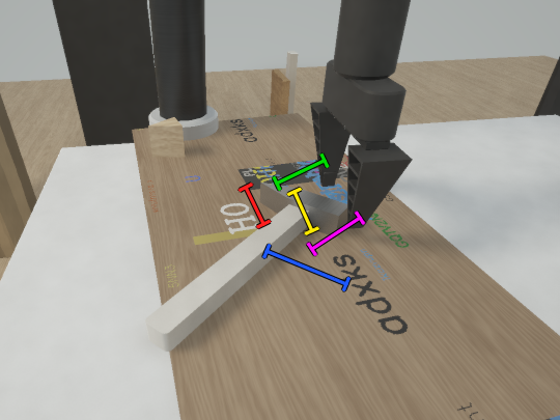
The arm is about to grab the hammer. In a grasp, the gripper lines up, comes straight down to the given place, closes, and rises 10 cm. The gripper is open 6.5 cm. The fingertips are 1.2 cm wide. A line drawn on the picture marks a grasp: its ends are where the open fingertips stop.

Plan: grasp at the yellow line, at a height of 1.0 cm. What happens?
It's held firmly, and lifts cleanly.
